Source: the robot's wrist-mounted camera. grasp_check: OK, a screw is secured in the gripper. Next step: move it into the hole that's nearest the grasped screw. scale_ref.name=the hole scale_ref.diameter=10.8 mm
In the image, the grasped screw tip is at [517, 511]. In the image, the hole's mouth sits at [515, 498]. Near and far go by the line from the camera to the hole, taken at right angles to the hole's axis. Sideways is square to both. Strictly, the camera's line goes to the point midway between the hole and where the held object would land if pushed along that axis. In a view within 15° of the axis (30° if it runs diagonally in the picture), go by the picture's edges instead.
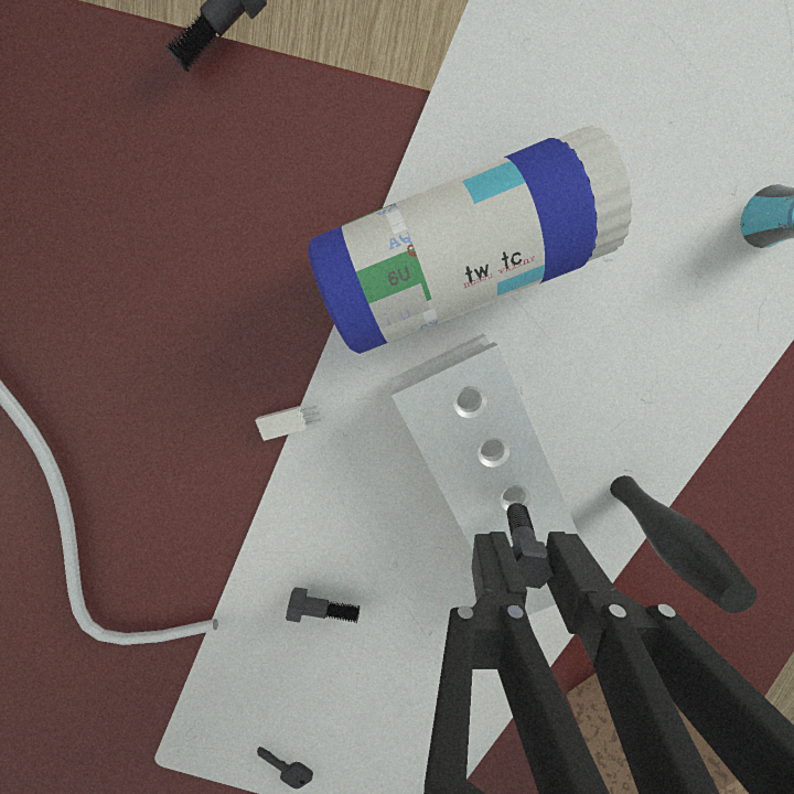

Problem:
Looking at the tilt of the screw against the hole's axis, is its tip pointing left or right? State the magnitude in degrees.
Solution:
8° right
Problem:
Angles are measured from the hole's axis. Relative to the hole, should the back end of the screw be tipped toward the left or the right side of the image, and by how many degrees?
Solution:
Toward the right side, 8 degrees
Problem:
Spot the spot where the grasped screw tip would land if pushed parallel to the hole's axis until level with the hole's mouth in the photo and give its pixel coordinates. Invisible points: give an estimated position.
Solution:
[514, 505]
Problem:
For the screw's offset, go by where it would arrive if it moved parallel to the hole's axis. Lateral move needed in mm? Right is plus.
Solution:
1.9 mm
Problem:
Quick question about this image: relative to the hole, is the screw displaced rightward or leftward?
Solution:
It's displaced leftward.
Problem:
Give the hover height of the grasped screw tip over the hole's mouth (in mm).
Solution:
4.9
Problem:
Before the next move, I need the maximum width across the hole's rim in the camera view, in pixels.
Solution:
24
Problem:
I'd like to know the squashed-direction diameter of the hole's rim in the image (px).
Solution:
20
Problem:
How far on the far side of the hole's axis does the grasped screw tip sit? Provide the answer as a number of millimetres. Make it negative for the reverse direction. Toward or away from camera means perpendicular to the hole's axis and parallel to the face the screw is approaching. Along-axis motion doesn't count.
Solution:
+3.0
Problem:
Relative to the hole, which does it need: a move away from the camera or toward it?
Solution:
toward
